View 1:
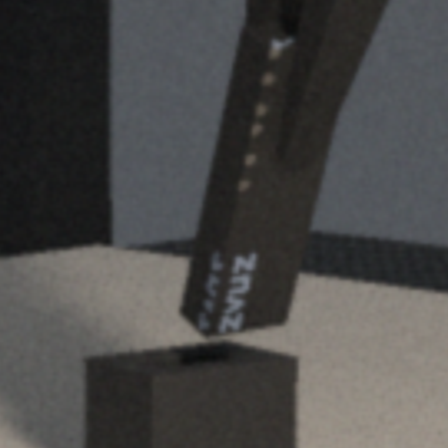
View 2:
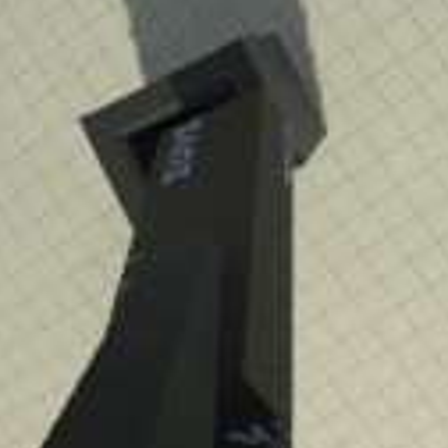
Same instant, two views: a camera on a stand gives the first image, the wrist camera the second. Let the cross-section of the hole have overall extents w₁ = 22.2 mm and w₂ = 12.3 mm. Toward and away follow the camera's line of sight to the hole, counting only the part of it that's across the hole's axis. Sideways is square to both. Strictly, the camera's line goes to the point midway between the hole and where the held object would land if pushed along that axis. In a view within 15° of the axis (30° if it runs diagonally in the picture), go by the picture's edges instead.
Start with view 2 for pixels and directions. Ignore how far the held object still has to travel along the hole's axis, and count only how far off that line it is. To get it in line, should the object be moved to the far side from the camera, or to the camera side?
To the far side from the camera, 9.4 mm.
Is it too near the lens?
Yes
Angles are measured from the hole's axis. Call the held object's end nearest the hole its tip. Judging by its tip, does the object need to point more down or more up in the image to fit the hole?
down
